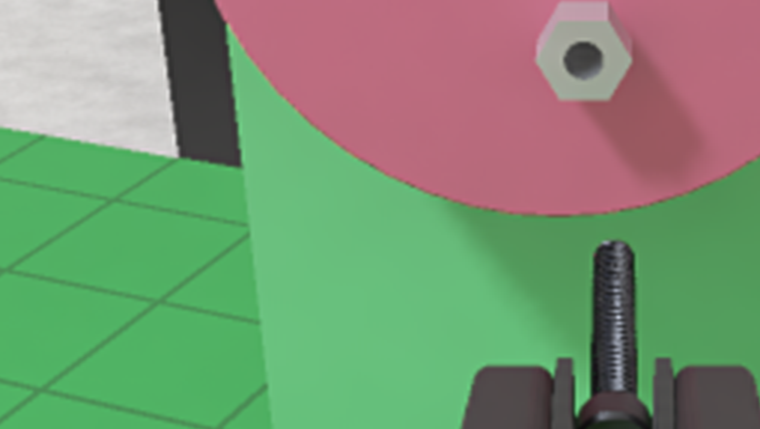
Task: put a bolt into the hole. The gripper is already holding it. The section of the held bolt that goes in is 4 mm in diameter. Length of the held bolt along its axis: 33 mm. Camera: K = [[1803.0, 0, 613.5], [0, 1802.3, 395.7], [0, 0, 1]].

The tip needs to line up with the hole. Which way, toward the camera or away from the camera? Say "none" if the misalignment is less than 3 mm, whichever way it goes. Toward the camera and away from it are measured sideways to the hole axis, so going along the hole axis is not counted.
Toward

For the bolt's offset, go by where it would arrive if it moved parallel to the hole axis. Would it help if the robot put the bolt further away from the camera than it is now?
No
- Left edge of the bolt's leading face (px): [593, 256]
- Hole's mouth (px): [583, 60]
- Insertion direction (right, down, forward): [0.00, -0.51, 0.86]
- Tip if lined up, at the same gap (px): [577, 209]
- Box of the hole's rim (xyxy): [563, 41, 604, 79]

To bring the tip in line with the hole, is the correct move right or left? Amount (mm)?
3.4 mm left

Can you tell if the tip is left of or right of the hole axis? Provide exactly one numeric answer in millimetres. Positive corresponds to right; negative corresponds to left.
3.4
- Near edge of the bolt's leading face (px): [614, 238]
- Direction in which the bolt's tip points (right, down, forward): [0.00, -0.51, 0.86]
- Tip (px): [613, 257]

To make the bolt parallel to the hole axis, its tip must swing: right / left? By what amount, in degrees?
0 degrees
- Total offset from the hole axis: 5.9 mm
